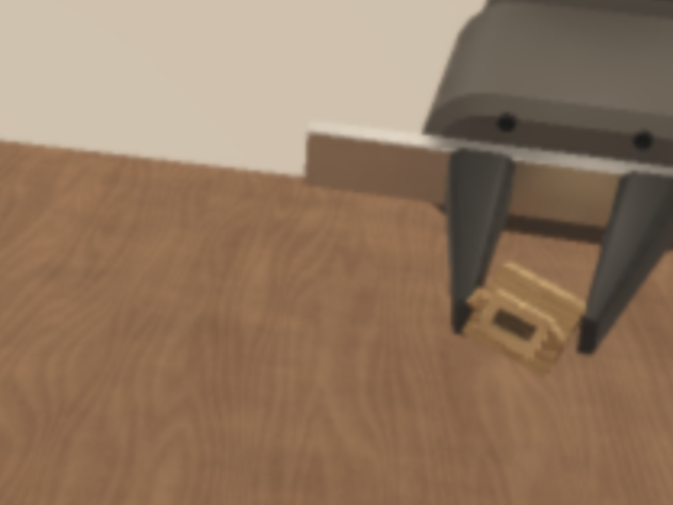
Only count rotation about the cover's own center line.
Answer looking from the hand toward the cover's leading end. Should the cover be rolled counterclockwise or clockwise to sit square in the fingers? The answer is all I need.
clockwise
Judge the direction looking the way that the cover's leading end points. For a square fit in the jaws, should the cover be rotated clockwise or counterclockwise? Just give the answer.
clockwise
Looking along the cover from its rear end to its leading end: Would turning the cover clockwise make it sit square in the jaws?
yes
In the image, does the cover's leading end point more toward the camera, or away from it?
toward
